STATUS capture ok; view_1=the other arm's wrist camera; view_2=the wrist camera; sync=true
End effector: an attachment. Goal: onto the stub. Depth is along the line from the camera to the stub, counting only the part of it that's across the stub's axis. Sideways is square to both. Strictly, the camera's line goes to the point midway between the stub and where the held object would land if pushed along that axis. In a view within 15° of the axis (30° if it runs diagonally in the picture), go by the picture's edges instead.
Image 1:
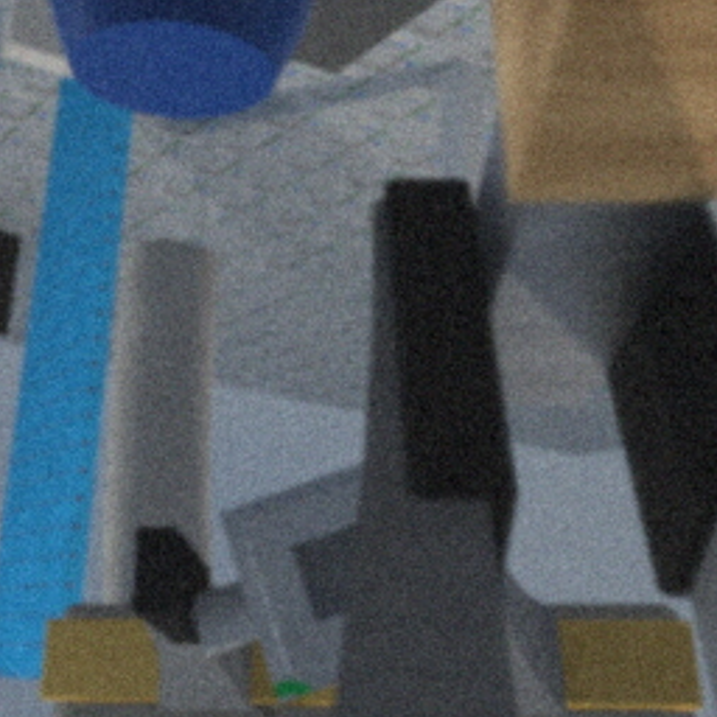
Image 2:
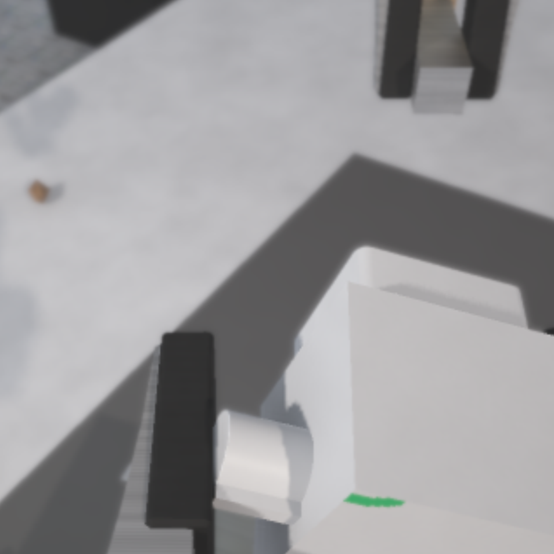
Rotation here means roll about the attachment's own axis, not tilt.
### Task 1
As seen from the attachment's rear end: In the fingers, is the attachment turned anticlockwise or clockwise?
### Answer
clockwise
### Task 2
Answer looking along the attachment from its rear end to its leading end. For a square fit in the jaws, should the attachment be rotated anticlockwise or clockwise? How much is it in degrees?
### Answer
18° anticlockwise
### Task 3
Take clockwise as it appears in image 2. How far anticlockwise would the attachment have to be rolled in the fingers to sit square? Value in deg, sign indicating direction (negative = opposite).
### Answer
18
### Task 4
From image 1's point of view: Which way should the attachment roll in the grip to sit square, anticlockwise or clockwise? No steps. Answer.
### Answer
clockwise
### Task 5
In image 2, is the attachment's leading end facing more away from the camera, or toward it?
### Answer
away
